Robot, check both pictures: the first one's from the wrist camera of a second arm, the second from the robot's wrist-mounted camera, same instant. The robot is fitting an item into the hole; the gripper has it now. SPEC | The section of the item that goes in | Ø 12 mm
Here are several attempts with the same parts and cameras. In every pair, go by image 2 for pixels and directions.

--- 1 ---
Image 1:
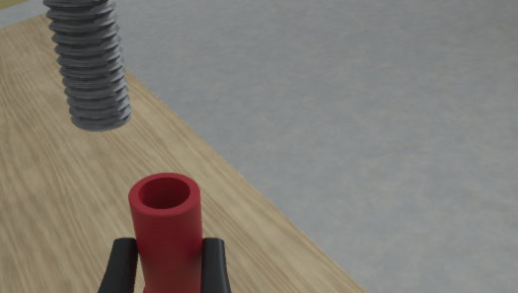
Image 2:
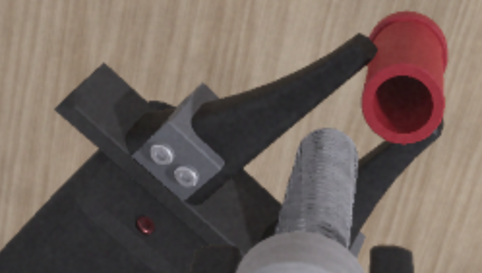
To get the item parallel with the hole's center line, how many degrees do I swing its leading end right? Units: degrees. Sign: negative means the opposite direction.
+2
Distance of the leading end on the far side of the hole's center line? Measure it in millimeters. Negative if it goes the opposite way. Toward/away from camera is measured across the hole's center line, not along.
+3.8
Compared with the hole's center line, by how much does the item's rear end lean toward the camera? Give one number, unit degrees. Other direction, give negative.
+2
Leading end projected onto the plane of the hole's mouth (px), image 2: [340, 110]

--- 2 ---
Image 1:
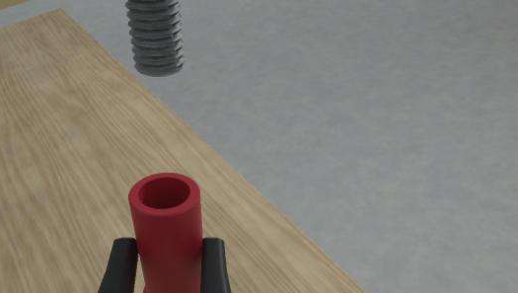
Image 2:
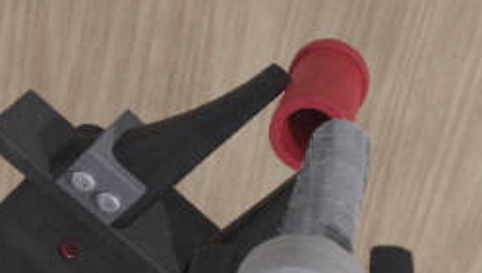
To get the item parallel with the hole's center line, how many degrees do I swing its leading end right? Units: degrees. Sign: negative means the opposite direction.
0
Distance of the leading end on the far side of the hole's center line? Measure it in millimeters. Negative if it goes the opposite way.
-10.9
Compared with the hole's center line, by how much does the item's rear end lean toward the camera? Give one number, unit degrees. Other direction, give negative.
-1
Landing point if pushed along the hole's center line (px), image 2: [352, 100]

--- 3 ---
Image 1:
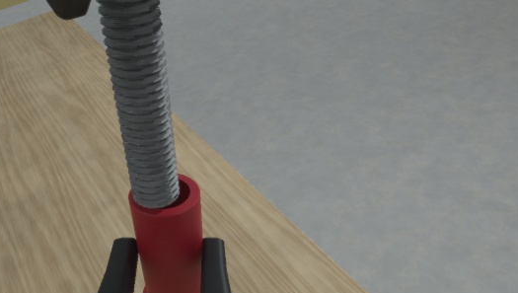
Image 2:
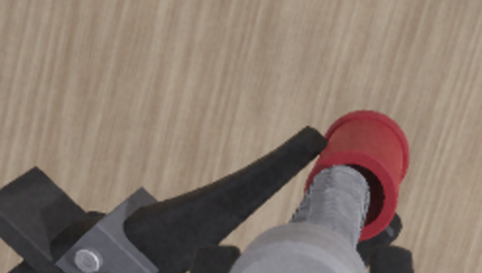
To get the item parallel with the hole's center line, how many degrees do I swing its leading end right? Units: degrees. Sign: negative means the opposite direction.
0
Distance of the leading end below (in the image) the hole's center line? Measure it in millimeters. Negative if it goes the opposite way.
-0.7
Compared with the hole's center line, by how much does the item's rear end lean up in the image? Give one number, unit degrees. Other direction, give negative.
0
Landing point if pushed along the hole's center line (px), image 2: [340, 193]

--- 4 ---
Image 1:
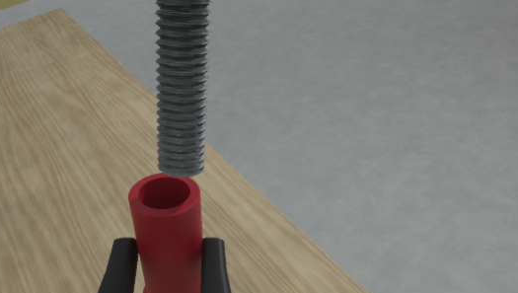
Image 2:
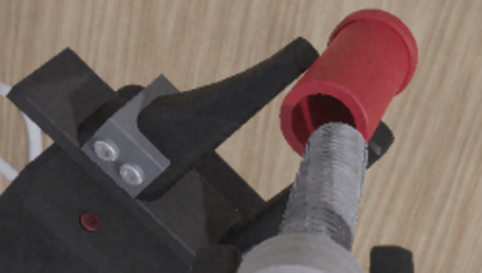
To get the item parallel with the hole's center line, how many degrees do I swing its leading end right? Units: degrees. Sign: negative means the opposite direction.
+10
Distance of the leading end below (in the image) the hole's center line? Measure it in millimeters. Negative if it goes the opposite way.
+2.2
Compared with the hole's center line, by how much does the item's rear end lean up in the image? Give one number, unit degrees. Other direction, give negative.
+4
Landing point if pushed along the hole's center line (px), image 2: [346, 137]
